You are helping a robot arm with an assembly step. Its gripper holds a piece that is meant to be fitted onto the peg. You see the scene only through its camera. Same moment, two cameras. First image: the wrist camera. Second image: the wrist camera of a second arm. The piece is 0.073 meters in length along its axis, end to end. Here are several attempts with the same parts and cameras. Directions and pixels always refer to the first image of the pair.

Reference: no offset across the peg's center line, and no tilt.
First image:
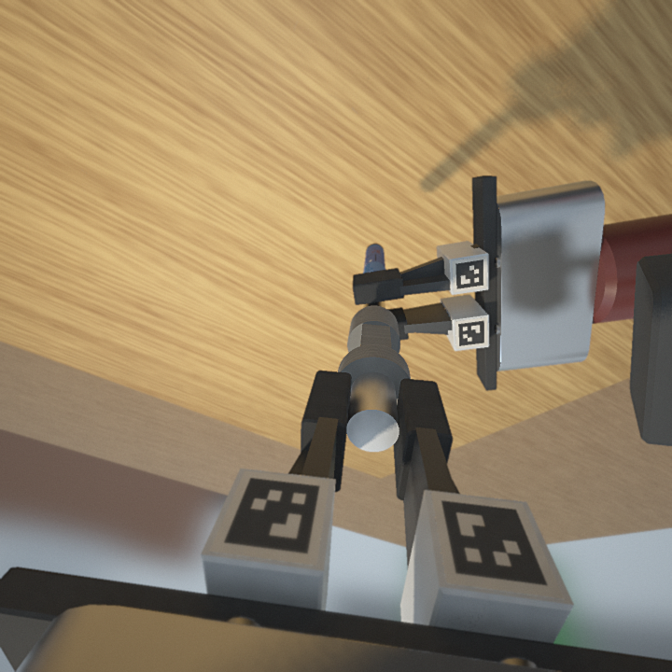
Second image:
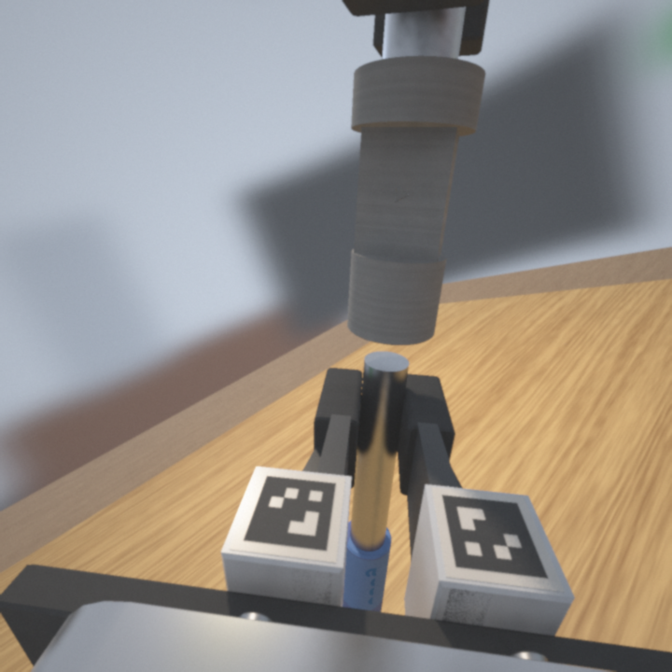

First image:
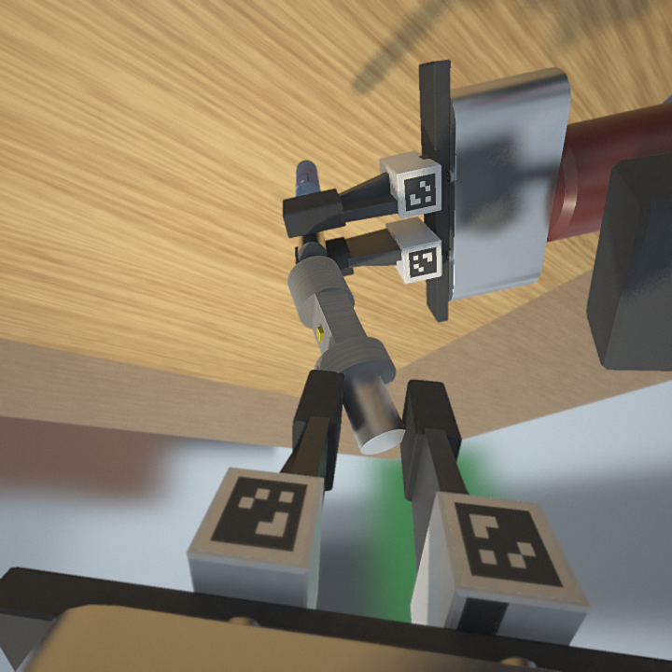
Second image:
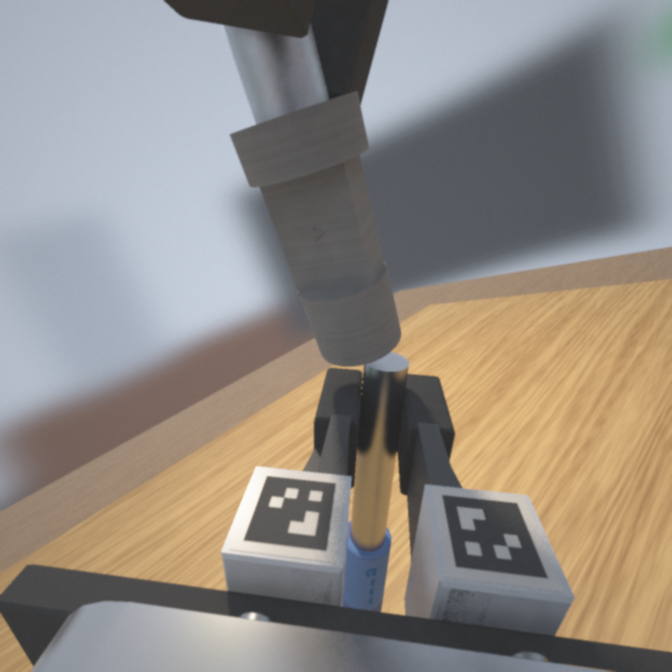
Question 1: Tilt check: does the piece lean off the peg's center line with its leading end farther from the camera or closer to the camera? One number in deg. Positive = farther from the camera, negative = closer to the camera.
-16

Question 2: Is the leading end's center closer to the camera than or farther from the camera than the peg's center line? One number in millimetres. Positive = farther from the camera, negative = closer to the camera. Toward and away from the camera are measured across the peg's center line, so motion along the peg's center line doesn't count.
7.4

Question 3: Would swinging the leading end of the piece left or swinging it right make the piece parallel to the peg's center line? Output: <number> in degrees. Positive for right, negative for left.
13

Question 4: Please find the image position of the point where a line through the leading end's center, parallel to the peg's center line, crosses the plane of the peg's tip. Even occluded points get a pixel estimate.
(313, 272)

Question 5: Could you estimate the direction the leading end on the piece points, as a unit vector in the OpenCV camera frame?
[-0.31, -0.74, 0.60]

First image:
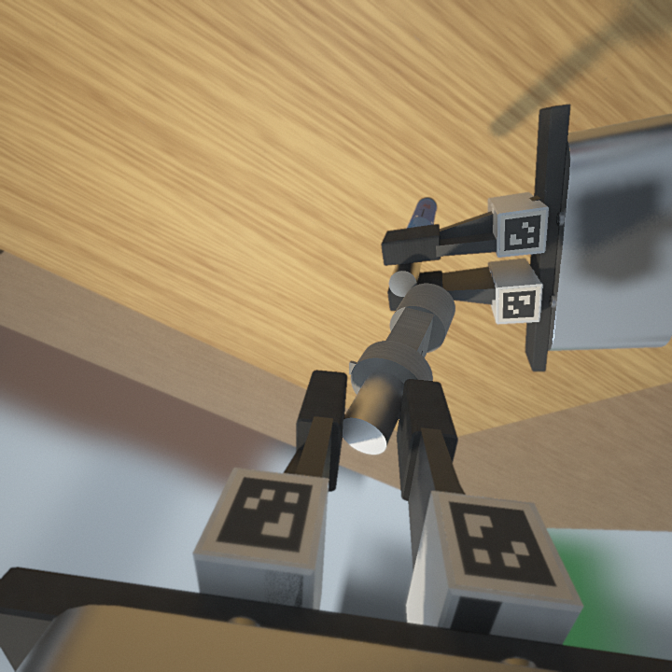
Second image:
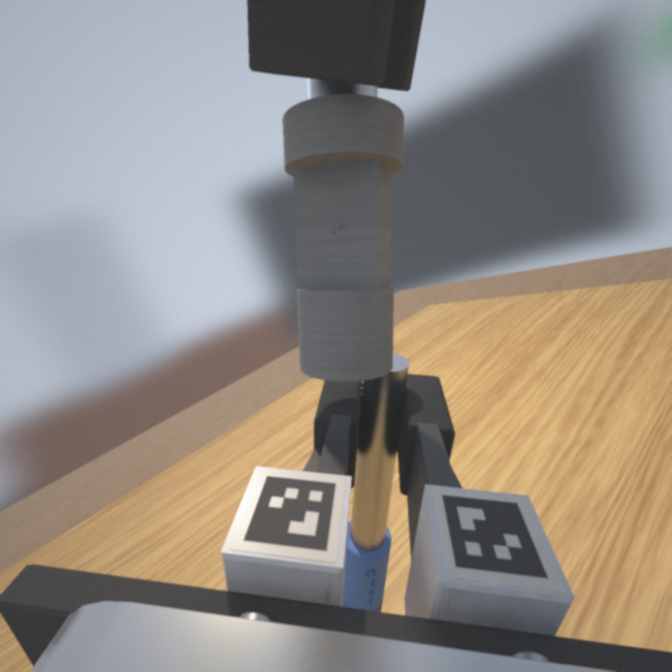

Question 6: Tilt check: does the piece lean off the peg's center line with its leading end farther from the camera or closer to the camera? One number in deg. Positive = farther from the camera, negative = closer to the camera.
-8

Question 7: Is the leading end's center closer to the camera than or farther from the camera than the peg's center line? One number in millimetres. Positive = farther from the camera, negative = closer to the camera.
6.7

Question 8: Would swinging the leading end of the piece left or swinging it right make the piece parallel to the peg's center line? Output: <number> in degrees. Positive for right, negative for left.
-10

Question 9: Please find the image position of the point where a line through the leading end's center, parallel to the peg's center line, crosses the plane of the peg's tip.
(429, 303)

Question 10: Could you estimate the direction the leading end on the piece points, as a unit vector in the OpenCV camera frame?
[0.44, -0.56, 0.71]

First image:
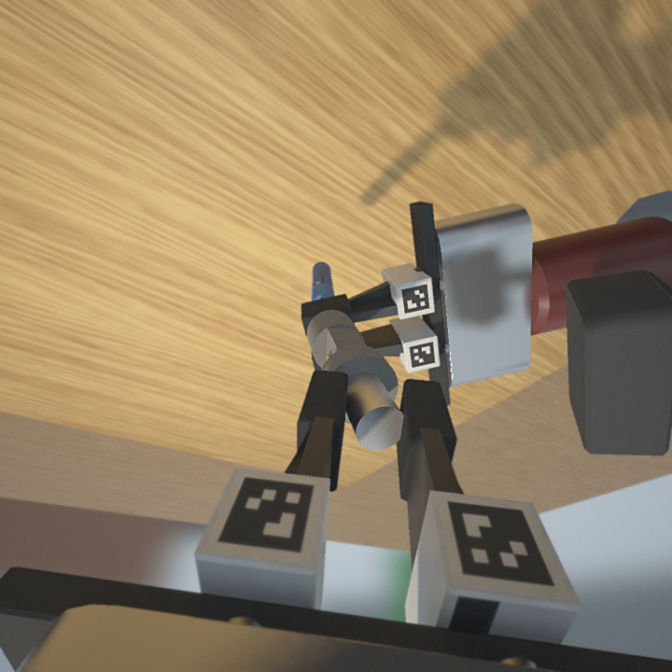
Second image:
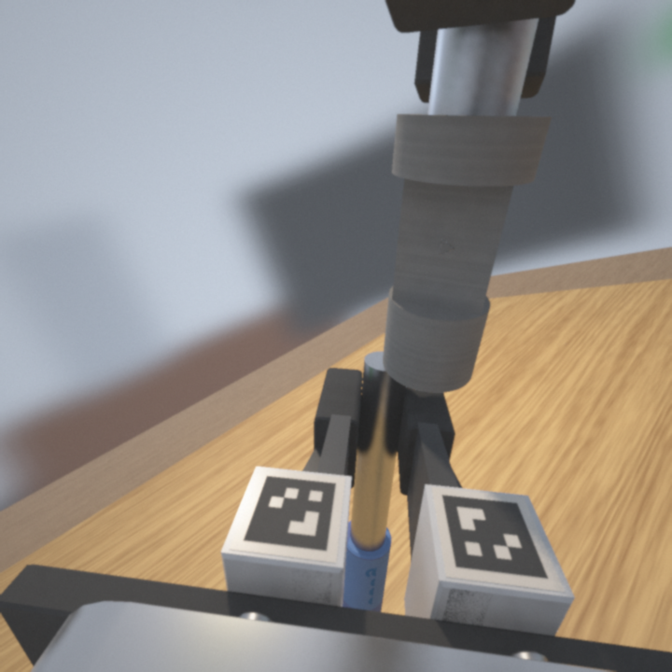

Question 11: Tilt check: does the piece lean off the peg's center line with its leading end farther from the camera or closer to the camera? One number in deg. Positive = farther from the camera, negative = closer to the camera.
0

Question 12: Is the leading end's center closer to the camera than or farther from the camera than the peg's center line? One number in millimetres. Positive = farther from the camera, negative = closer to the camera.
-10.1

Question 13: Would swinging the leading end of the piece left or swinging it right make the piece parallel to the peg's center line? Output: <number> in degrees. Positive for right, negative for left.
9

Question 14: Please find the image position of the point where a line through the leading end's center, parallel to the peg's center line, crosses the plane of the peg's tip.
(330, 330)

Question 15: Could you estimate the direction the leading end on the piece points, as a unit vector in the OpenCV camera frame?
[-0.20, -0.37, 0.91]
